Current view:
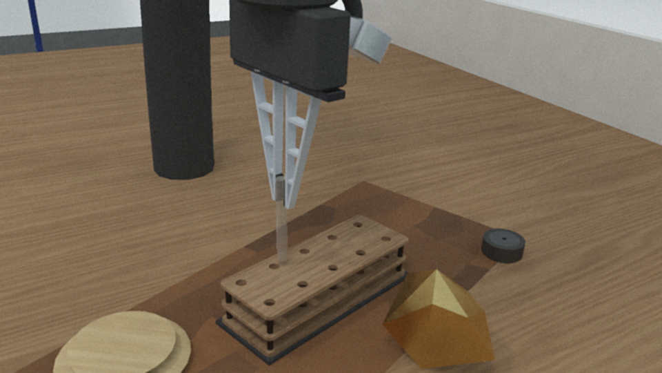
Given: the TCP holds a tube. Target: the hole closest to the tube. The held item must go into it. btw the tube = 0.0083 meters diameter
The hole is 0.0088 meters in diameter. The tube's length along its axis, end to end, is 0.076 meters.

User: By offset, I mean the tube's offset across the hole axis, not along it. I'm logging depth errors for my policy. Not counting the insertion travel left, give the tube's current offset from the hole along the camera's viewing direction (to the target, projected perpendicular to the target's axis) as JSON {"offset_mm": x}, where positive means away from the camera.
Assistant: {"offset_mm": 4}
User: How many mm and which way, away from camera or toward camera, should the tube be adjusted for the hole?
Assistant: 4 mm toward the camera.
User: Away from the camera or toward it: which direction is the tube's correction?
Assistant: Toward the camera.
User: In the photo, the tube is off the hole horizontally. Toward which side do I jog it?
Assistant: The left side
